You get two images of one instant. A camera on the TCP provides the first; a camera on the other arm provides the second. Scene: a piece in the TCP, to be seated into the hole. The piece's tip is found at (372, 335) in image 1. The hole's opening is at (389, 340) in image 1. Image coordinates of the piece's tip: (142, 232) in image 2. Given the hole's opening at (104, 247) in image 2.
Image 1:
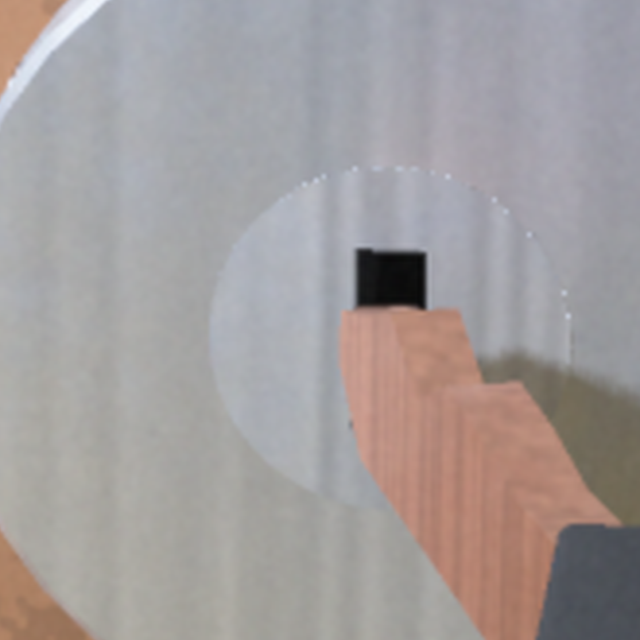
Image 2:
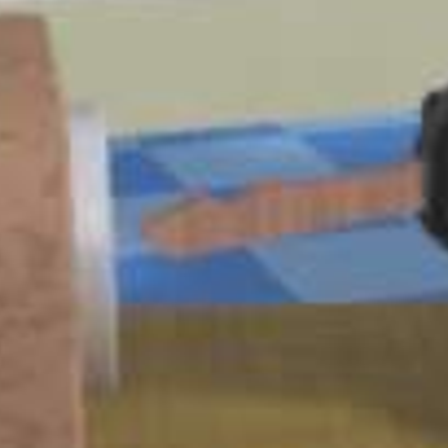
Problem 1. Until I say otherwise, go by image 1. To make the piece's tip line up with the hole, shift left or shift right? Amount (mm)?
right, 0.6 mm

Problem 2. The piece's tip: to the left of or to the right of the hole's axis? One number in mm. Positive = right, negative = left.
-0.6

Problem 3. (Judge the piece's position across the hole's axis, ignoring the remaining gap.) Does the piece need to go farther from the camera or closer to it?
Farther from the camera, by 1.5 mm.

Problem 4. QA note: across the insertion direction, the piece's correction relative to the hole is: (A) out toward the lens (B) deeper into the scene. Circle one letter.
B

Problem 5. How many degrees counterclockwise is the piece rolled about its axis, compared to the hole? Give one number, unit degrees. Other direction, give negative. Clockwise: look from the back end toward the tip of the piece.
0

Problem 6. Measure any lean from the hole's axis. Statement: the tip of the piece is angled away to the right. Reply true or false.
false

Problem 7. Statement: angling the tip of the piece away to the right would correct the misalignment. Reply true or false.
true

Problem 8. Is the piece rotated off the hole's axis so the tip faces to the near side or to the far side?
far side

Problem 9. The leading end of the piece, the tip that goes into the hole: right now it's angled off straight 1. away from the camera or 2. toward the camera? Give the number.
1
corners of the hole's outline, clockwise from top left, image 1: (355, 248), (427, 250), (422, 431), (351, 428)
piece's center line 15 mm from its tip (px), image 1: (498, 498)
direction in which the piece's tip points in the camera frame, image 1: [-0.22, -0.21, 0.95]
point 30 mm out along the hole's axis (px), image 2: (387, 232)
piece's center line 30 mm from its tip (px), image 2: (393, 185)
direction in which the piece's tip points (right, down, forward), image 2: [-0.91, 0.17, -0.39]
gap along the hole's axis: 4.0 mm
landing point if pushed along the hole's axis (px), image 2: (104, 234)
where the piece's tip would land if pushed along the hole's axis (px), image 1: (380, 294)
